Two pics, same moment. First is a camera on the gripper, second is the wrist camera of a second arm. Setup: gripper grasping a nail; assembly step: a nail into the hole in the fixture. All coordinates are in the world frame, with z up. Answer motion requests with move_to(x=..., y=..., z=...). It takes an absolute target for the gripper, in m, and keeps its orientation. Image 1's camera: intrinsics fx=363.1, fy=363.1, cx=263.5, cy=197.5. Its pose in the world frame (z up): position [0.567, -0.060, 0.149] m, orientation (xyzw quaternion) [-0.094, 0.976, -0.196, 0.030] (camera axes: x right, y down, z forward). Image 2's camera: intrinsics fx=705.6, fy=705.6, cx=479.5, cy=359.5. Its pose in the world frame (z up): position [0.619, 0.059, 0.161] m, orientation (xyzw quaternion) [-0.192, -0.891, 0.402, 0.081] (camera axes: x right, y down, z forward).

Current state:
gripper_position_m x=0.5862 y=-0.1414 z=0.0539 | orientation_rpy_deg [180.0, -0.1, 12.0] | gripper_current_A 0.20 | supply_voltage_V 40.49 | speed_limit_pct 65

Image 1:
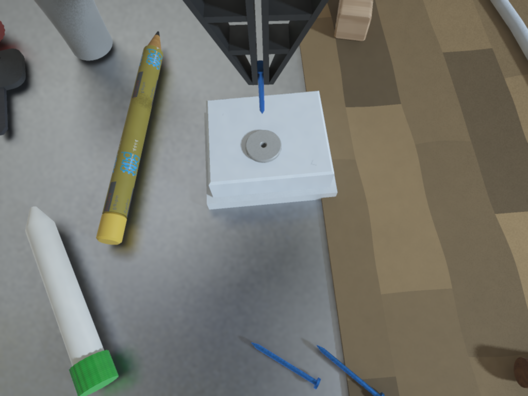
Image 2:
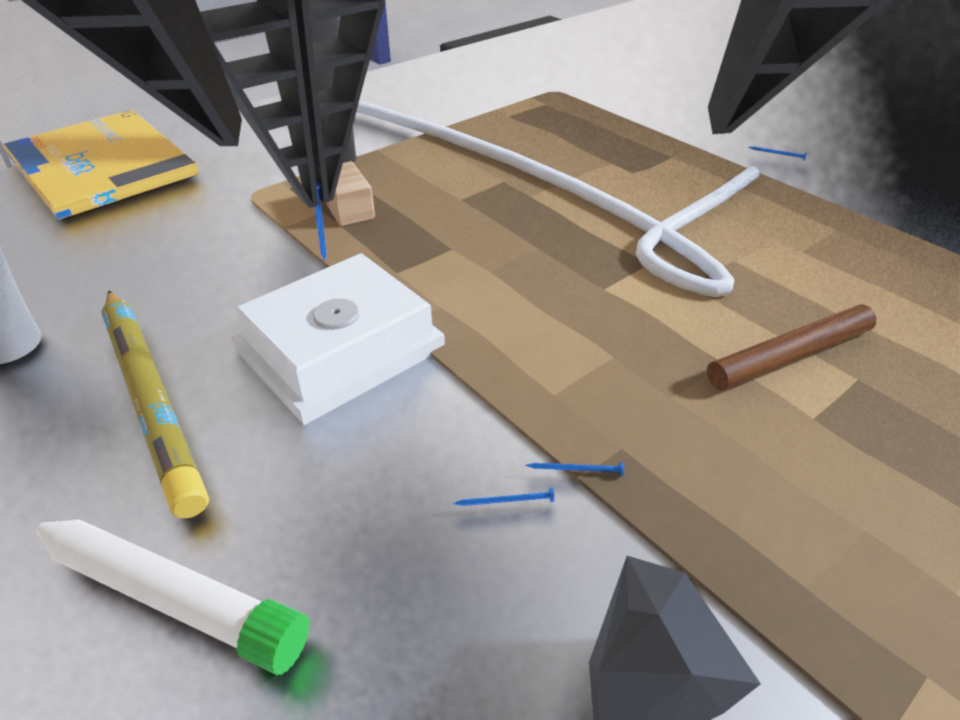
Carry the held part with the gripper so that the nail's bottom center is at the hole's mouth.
move_to(x=0.5858, y=-0.1394, z=0.0338)
